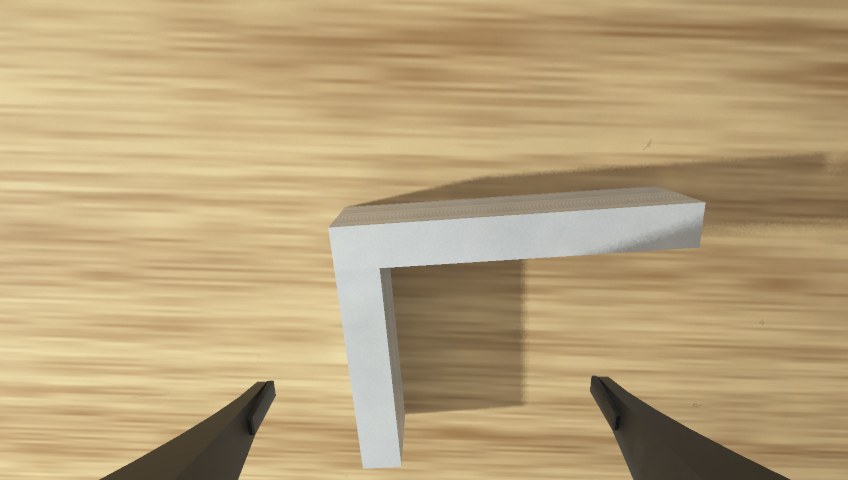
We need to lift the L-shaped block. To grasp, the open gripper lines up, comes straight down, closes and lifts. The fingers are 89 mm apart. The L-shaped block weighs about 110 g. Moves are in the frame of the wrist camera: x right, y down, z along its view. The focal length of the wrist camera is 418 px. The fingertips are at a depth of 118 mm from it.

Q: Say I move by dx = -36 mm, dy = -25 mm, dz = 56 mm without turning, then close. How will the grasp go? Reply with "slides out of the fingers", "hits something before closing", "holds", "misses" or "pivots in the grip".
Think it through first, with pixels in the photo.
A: Open fingertips: [237, 279] and [450, 276]
Their height above the table: 13 mm
Way in: clear.
The fingers overlap it by 19 mm from their tips.
Width at the pads: 16 mm
Once gripped, the pads press on it head-on.
Weight: about 110 g
Center of mass: [449, 281], 33 mm horizontally from the middle of where it's gripped
The pads can hold that.
Answer: holds

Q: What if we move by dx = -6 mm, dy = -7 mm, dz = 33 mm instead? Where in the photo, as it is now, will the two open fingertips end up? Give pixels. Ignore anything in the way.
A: [292, 336] and [538, 333]

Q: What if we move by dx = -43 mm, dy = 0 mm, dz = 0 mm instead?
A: [123, 387] and [437, 383]

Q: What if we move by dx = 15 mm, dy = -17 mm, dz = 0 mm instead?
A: [328, 328] and [643, 323]
